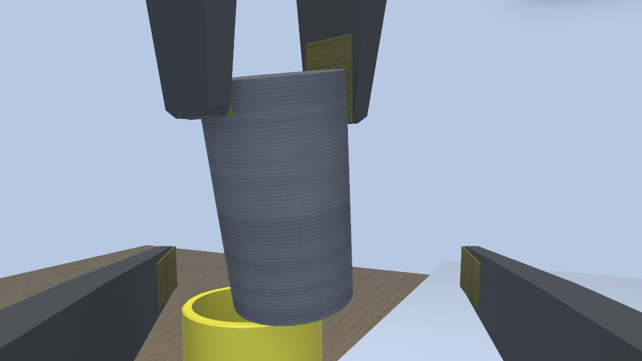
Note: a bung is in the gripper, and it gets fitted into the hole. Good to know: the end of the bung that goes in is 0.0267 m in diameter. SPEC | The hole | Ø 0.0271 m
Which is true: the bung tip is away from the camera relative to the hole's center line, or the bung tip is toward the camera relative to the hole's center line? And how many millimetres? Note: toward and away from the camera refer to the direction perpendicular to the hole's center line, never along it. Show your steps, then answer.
Bottom at (293, 295), hole at (253, 302)
Gap along the axis ≈ 4.0 mm
Pushed straight in, it lands at (293, 314)
Its miss has a component of 13.3 px toward the camera
Scale that way ≈ 1.41 px/mm
Offset = 13.3 / 1.41 = 9.4 mm
Answer: Toward, 9.4 mm

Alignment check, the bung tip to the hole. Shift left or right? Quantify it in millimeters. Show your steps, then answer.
Bottom at (293, 295), hole at (253, 302)
Gap along the axis ≈ 4.0 mm
Pushed straight in, it lands at (293, 314)
Its miss has a component of 40.4 px right
Scale that way ≈ 4.6 px/mm
Offset = 40.4 / 4.6 = 8.8 mm
Answer: Left, 8.8 mm

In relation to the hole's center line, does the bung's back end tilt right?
No

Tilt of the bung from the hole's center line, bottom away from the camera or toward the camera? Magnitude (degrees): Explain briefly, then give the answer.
If it were straight, the bung would be seen about 74° from end-on
It's seen about 64° from end-on
Its back end leans 74 - 64 = 10° toward the camera, so its bottom points away from the camera
Answer: Away, 10 degrees
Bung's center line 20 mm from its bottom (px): (284, 203)
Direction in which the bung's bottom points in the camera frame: [0.08, 0.97, 0.23]
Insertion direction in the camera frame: [0.00, 1.00, 0.06]
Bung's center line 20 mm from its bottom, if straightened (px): (293, 200)
